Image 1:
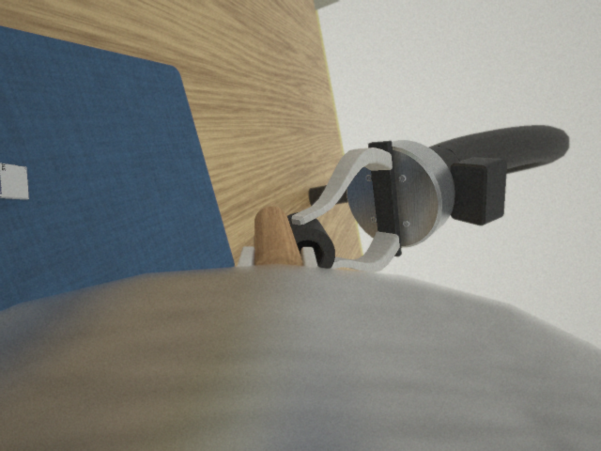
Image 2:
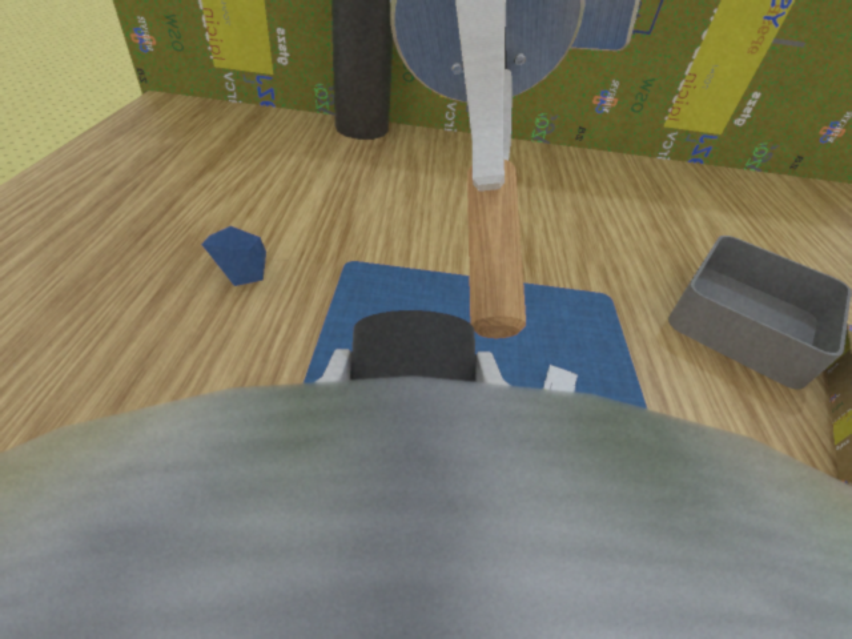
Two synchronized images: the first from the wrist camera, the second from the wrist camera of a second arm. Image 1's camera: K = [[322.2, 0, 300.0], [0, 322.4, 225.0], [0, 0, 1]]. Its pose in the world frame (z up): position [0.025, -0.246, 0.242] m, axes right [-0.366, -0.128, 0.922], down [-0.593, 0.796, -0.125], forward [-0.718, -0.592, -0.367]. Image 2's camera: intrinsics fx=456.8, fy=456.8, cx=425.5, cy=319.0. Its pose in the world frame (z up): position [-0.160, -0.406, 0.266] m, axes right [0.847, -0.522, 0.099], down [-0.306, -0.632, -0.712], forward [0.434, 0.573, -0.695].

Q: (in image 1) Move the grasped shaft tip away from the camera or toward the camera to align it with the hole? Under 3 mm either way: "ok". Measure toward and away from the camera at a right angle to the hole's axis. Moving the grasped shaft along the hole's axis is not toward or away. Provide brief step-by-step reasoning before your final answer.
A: Image 1: tip at (271, 221), hole at (306, 256)
Image 2: tip at (498, 332), hole at (414, 331)
Let g be the gap along the axis, d the offset away from image 1's camera, and s the offset to the right in image 1
s ≈ -12.6 mm
In image 1 it looks -22.4 mm out along the axis: 0.42 g + 0.9 d + 0.08 s = -22.4
In image 2 it looks 0.4 mm out along the axis: 0.95 g + 0.02 d + 0.32 s = 0.4
Solving: g = 5.2 mm, d = -26.2 mm
Final answer: Away
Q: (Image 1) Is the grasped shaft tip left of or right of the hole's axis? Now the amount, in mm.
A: 12.6 mm left
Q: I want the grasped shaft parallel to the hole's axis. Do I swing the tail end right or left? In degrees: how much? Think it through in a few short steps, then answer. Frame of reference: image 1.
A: Tip at (271, 221)
50 mm back along its center line: (277, 262)
If it were straight, that would be at (277, 263)
The difference has a component of 0.1 px right
At about 2.85 px/mm, that's 0.1 / 2.85 = 0.0 mm
Its tail end leans asin(0.0 / 50) = 0° that way
Final answer: 0°
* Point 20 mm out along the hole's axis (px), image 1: (312, 272)
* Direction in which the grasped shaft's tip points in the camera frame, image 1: [-0.13, -0.30, 0.94]
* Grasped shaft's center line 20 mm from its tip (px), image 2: (495, 272)
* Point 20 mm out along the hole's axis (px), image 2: (415, 264)
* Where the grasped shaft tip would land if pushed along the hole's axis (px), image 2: (499, 349)
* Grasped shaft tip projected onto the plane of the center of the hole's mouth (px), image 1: (270, 218)
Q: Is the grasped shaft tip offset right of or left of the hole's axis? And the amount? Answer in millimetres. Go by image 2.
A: 23.7 mm right
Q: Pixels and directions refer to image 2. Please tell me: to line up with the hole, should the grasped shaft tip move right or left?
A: Left
